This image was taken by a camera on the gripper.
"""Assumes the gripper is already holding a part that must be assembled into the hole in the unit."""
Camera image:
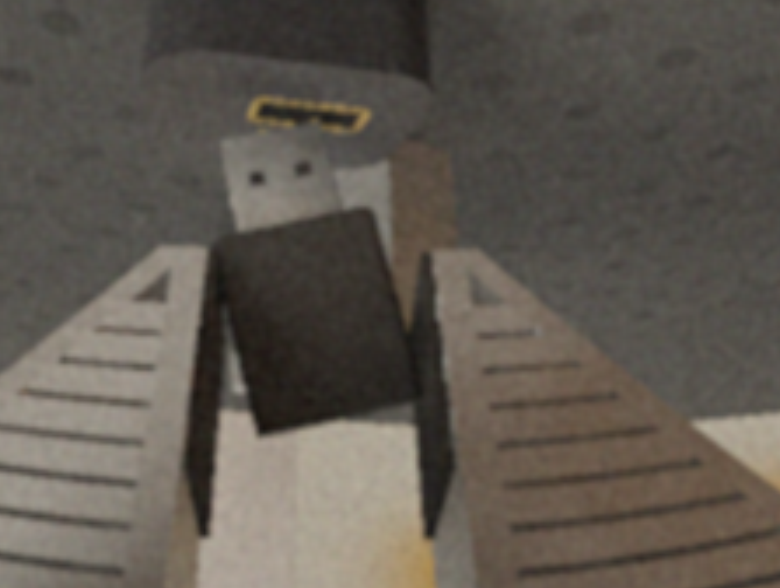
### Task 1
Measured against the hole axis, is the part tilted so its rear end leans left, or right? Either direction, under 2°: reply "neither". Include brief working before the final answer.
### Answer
Leading end at [269, 136]
30 mm back along its center line: [330, 382]
If it were straight, that would be at [262, 386]
The difference has a component of 67.7 px right
At about 9.52 px/mm, that's 67.7 / 9.52 = 7.1 mm
Its rear end leans asin(7.1 / 30) = 14° that way, so its leading end points left
So: right
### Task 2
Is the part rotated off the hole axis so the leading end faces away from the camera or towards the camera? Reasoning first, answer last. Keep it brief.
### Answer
If it were straight, the part would be seen about 66° from end-on
It's seen about 69° from end-on
Its rear end leans 69 - 66 = 3° away from the camera, so its leading end points towards the camera
So: towards
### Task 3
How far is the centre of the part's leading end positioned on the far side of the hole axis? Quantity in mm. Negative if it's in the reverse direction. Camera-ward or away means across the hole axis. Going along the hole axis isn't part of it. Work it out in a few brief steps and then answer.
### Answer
Leading end at [269, 136], hole at [308, 115]
Gap along the axis ≈ 3.4 mm
Pushed straight in, it lands at [270, 110]
Its miss has a component of 4.4 px towards the camera
Scale that way ≈ 3.58 px/mm
Offset = 4.4 / 3.58 = 1.2 mm
So: -1.2
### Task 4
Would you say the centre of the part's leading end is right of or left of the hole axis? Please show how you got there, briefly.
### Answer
Leading end at [269, 136], hole at [308, 115]
Gap along the axis ≈ 3.4 mm
Pushed straight in, it lands at [270, 110]
Its miss has a component of 37.7 px left
Scale that way ≈ 8.34 px/mm
Offset = 37.7 / 8.34 = 4.5 mm
So: left
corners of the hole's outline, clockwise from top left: [260, 100], [364, 112], [352, 129], [252, 118]
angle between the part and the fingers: 29°
